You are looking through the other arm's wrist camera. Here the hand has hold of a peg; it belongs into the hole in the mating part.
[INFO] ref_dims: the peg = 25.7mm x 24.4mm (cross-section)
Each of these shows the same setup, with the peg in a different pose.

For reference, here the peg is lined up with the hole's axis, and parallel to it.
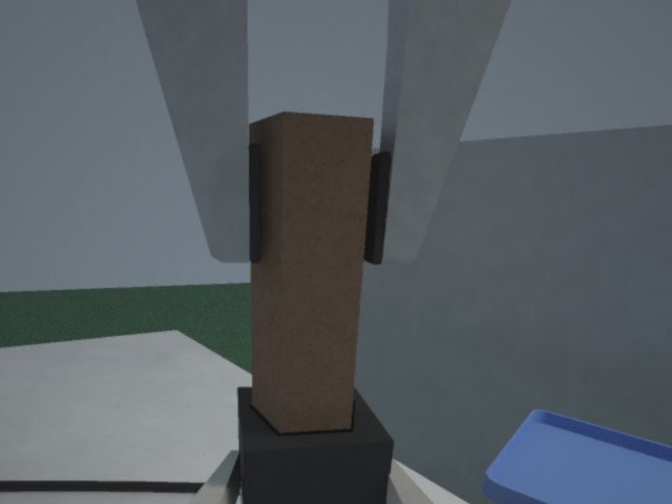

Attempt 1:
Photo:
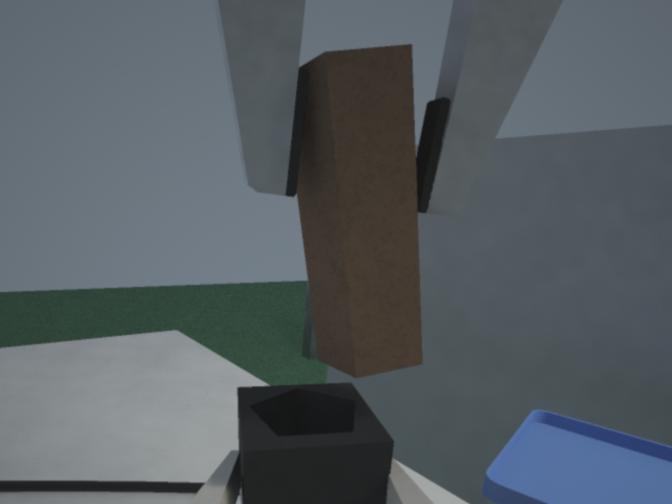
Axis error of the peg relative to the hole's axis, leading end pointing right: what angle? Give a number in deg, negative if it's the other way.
9
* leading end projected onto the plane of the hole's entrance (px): [368, 401]
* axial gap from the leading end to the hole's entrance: 12.5 mm

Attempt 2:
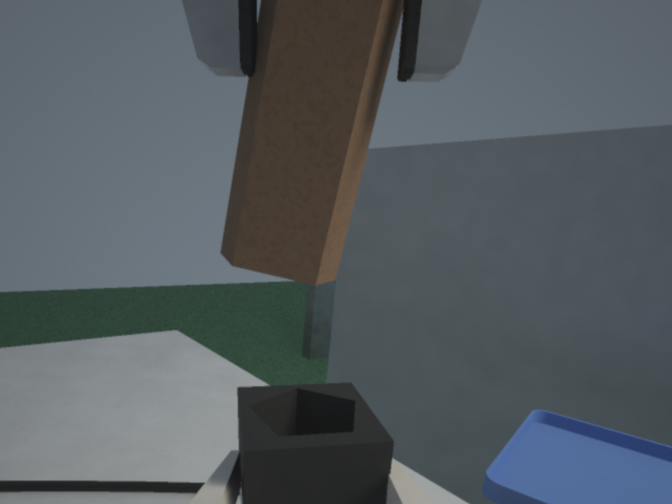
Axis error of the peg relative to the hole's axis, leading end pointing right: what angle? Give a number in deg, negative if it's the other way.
-11
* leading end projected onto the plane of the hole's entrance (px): [276, 414]
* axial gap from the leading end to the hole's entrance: 34.0 mm

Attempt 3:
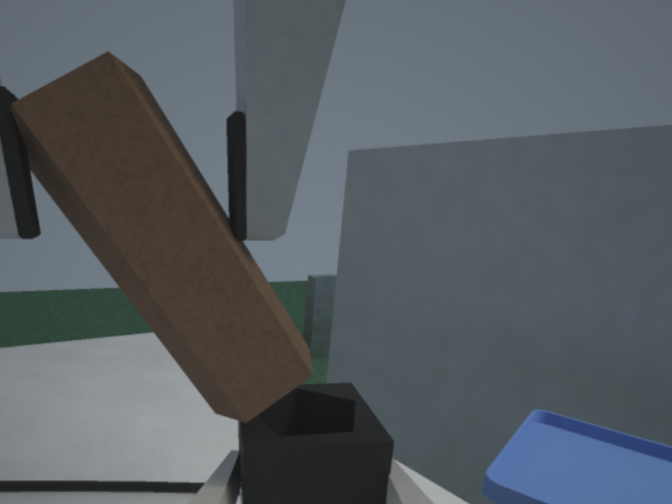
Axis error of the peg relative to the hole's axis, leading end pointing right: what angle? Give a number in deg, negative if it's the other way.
32
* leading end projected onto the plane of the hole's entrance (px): [267, 426]
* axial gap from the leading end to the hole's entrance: 10.0 mm

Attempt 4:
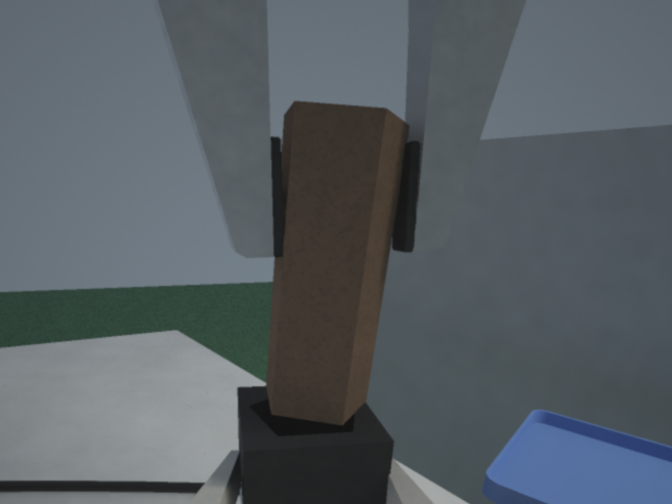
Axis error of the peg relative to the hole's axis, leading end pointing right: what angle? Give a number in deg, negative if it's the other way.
-4
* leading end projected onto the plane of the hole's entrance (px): [313, 408]
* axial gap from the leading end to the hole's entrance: 2.4 mm

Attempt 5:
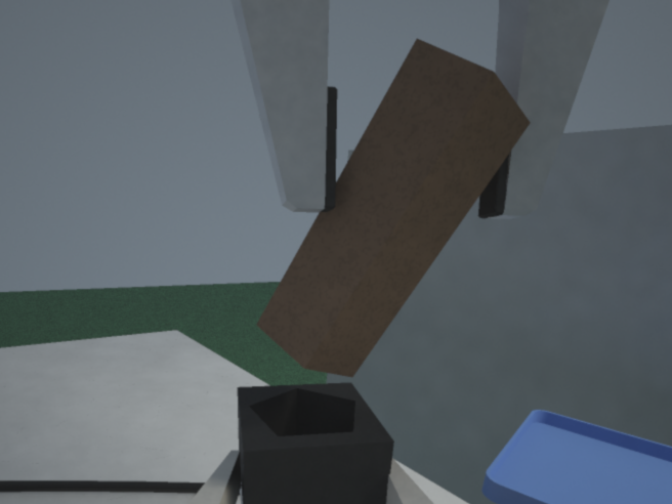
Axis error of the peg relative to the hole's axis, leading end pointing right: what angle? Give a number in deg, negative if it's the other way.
-28
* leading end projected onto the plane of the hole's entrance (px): [304, 403]
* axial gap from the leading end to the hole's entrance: 15.4 mm

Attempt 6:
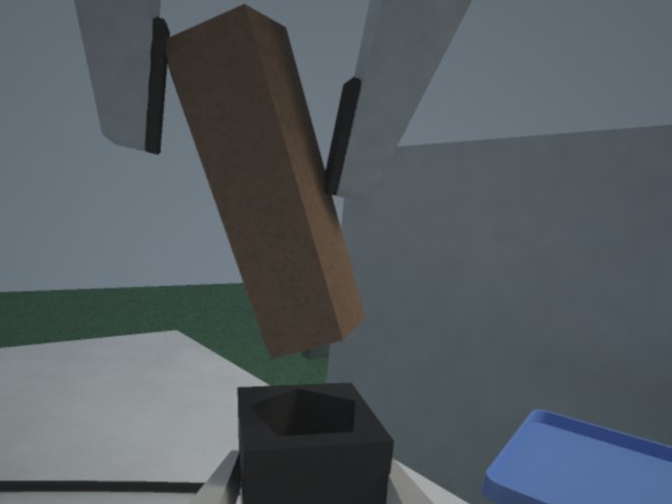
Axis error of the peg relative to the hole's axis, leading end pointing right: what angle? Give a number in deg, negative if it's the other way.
19
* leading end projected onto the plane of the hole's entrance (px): [309, 405]
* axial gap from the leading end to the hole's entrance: 18.0 mm
